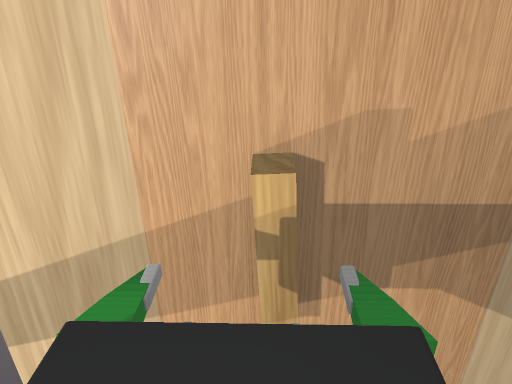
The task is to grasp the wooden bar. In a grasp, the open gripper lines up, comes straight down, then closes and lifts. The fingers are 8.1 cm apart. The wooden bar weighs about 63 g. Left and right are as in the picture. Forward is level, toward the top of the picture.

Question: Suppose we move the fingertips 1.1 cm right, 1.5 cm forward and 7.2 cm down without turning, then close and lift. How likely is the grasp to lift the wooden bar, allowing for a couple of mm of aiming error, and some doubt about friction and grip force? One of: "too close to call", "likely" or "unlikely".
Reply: likely
